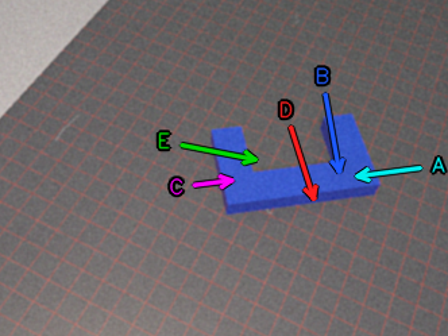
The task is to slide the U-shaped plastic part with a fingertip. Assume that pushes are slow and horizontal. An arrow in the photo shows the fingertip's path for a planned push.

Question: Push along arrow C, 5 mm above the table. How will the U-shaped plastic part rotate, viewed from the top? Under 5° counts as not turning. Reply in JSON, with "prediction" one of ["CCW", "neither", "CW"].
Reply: {"prediction": "neither"}
